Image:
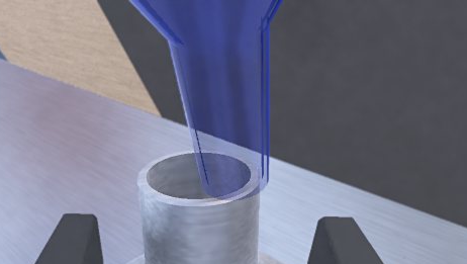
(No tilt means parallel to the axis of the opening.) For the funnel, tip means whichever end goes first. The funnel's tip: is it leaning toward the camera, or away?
away
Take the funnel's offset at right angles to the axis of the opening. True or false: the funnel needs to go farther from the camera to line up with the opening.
True
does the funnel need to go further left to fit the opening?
yes
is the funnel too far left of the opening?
no
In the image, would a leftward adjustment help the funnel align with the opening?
Yes
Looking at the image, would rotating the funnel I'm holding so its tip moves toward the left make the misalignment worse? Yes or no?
No
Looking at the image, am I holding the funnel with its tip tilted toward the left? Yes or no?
No
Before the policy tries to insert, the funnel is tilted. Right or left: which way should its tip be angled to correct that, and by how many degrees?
Left, 6 degrees
